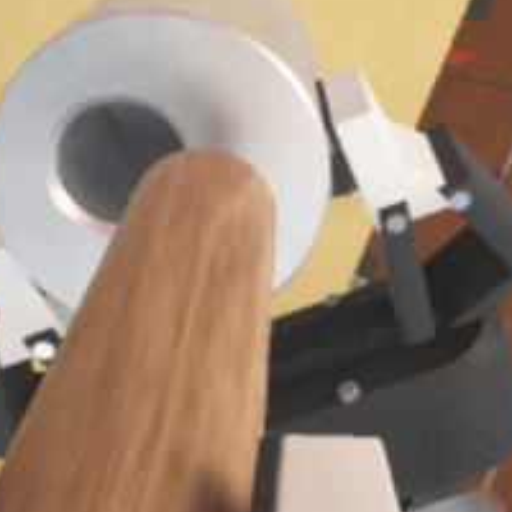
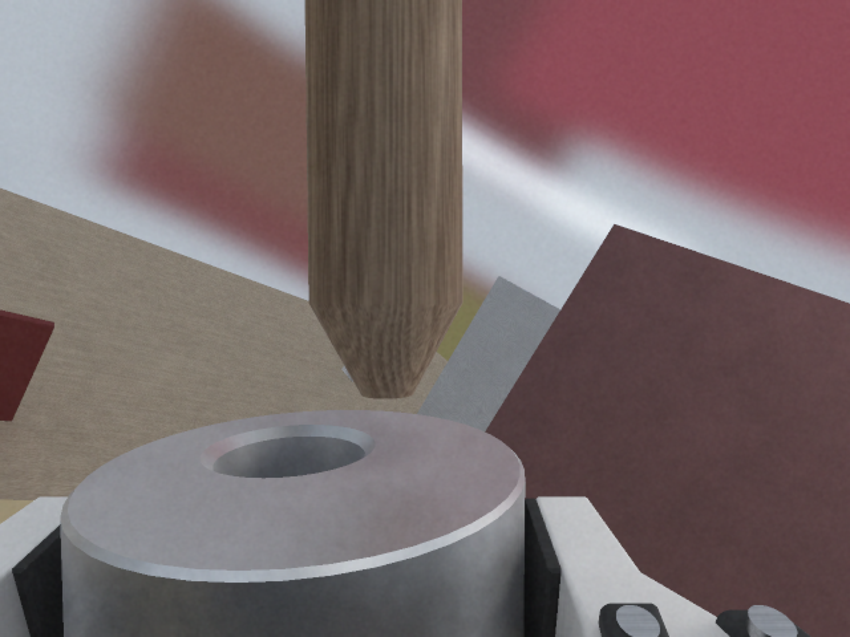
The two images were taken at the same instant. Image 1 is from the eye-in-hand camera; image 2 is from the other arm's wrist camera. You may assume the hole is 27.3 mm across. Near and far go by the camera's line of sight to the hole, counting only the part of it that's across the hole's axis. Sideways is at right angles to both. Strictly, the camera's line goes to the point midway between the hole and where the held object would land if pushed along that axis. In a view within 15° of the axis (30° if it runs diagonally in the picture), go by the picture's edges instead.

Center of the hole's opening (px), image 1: (120, 167)
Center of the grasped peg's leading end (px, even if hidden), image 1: (211, 186)
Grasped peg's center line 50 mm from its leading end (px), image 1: (179, 310)
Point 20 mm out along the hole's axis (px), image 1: (100, 204)
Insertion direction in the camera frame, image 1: [-0.04, -0.27, 0.96]
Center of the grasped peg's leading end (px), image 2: (387, 393)
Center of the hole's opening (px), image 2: (291, 446)
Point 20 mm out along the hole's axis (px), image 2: (290, 340)
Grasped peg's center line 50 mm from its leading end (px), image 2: (385, 99)
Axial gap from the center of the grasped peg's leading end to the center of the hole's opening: 11.4 mm
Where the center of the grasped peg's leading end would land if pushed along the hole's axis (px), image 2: (387, 459)
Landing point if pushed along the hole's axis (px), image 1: (216, 166)
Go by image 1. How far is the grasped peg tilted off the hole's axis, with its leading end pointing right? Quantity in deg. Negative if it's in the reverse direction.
+1
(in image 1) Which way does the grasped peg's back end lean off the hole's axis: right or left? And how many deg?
Left, 1°
